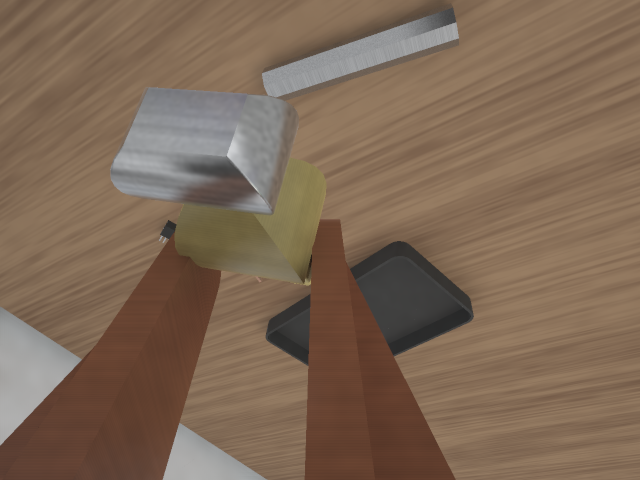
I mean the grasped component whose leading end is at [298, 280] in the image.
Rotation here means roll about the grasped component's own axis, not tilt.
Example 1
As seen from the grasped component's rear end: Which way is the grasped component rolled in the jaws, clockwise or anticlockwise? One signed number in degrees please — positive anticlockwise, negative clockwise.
-13
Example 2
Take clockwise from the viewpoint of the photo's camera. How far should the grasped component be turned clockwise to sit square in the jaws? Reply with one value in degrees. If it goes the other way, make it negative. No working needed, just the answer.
-13
